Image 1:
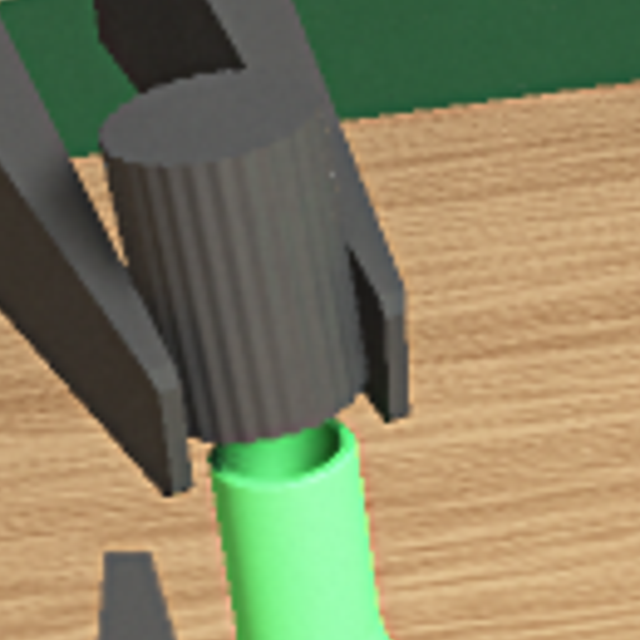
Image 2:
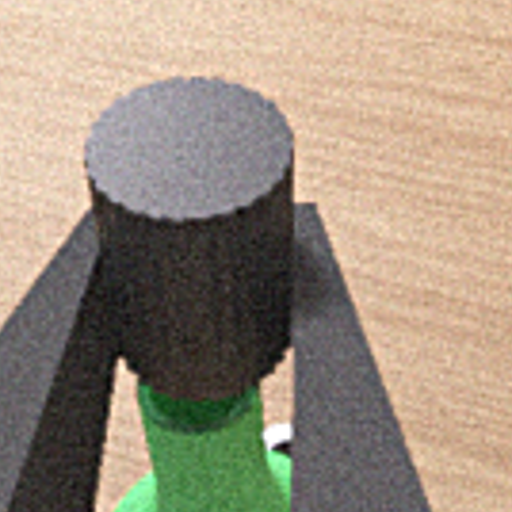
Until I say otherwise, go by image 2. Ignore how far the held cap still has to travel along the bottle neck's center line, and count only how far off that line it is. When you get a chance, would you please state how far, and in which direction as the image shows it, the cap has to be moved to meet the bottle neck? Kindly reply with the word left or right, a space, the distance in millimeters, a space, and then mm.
left 2 mm
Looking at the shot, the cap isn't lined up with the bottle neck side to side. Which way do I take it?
Left
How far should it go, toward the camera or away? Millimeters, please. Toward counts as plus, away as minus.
+1 mm
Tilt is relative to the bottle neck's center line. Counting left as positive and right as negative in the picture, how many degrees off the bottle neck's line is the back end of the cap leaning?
-2.1°
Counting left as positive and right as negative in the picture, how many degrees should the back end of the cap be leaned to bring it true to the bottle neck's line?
2.1°
